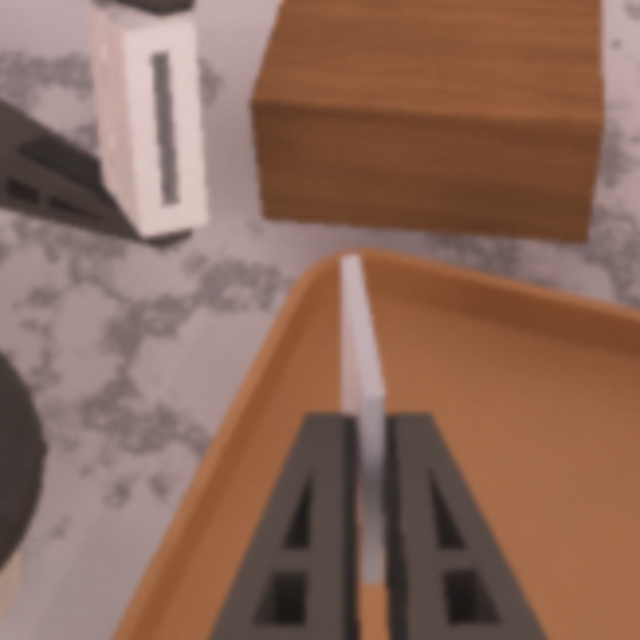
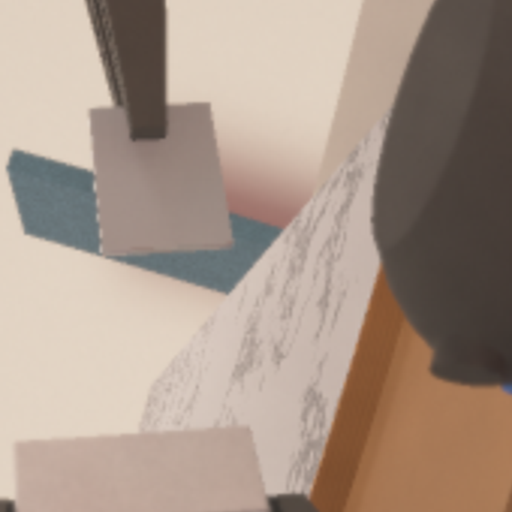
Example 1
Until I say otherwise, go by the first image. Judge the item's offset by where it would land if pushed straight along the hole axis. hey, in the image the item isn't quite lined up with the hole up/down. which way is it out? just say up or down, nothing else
down
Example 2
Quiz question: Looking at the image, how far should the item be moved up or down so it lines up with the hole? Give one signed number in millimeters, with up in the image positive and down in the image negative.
+12.8 mm
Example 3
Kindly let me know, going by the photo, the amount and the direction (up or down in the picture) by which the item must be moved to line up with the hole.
Up, 12.8 mm
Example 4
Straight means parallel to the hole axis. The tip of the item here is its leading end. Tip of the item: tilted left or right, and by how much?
Right by 20°
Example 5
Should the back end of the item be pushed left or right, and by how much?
Right, 20°
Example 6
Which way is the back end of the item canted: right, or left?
It's canted left.
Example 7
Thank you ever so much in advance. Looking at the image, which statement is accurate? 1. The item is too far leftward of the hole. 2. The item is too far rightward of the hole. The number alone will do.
2
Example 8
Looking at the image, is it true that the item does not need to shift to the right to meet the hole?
Yes
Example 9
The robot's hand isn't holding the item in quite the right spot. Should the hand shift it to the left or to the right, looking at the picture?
It should shift it to the left.
